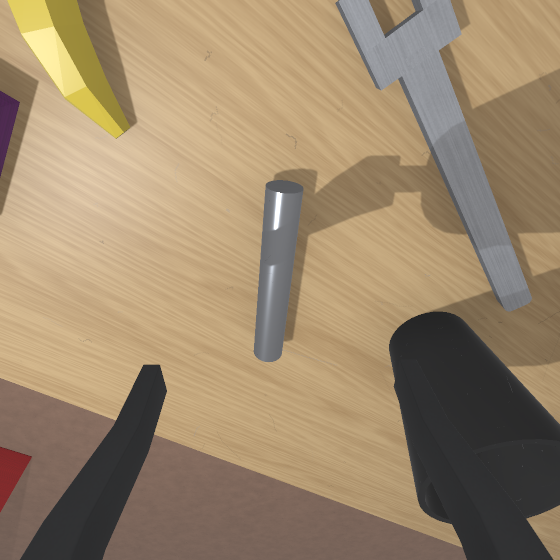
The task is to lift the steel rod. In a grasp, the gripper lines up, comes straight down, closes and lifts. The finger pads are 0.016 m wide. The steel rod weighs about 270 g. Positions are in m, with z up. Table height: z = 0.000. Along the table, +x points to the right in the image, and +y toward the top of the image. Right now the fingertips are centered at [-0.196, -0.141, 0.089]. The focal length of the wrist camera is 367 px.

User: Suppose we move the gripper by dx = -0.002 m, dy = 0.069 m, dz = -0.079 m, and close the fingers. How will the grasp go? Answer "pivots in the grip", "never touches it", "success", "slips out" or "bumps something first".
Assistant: never touches it

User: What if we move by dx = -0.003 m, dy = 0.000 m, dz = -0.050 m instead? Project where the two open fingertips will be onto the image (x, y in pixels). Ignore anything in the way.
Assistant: [182, 303] and [364, 300]
